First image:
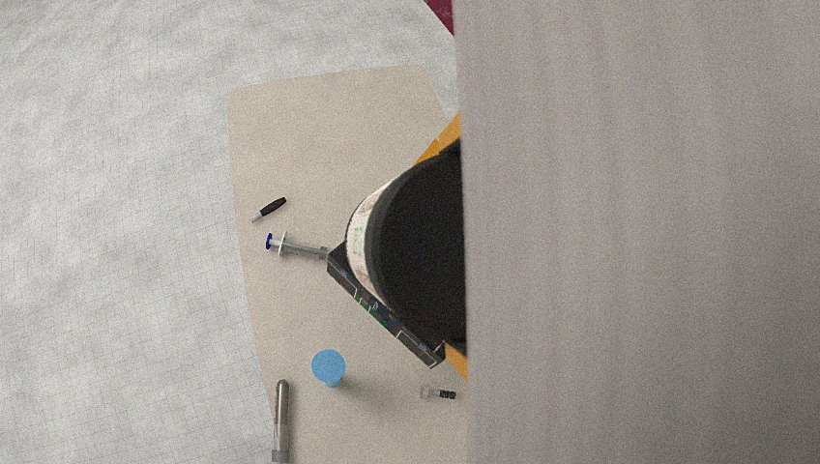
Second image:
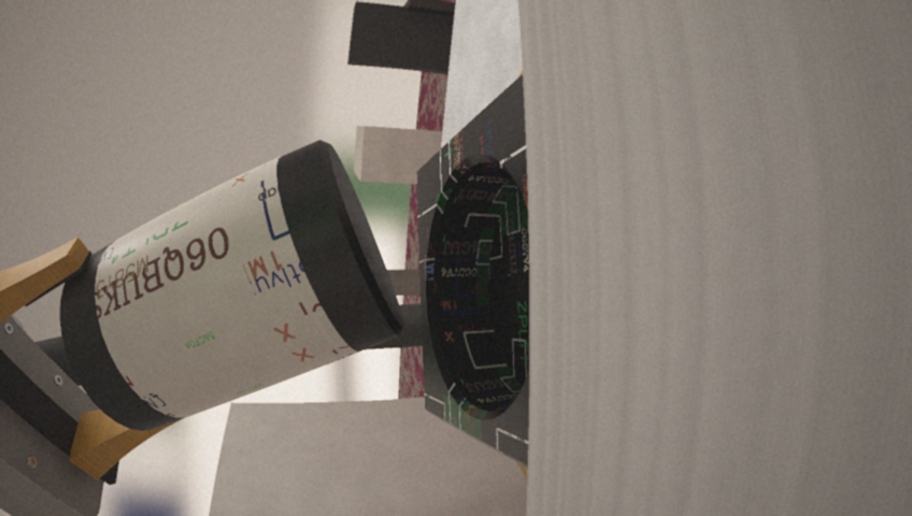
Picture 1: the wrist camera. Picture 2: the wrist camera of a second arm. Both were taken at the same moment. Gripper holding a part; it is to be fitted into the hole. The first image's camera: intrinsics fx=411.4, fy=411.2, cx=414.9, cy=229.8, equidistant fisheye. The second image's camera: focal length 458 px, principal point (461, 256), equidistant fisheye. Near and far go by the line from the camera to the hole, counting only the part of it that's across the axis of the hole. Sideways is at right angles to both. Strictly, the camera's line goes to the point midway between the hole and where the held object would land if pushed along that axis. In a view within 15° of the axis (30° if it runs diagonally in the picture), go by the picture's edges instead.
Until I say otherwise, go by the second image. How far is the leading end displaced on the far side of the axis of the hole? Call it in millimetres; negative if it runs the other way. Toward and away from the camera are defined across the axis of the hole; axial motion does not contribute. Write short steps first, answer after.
The second image: leading end at (366, 234), hole at (468, 287)
The first image: leading end at (401, 243), hole at (435, 259)
Let g be the gap along the axis, d the offset away from the second image's camera, and s the offset downward in the second image
s ≈ -14.2 mm
In the second image it looks 28.9 mm out along the axis: 0.91 g + 0.4 d + 0.03 s = 28.9
In the first image it looks -2.3 mm out along the axis: 0.51 g - 0.83 d - 0.25 s = -2.3
Solving: g = 22.9 mm, d = 21.1 mm
Answer: 21.1
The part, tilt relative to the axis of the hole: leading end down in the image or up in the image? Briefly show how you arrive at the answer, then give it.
Leading end at (366, 234)
50 mm back along its center line: (219, 298)
If it were straight, that would be at (193, 232)
The difference has a component of 66.4 px down in the image
At about 3.47 px/mm, that's 66.4 / 3.47 = 19.1 mm
Its back end leans asin(19.1 / 50) = 22° that way, so its leading end points up in the image
Answer: Up
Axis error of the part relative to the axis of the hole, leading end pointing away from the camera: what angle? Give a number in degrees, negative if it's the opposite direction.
-17
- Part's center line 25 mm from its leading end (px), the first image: (413, 244)
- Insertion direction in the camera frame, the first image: [-0.23, 0.49, 0.84]
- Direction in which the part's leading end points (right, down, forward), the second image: [0.92, -0.38, 0.10]
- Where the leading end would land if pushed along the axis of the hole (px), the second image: (440, 236)
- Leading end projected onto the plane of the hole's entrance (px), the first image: (393, 261)
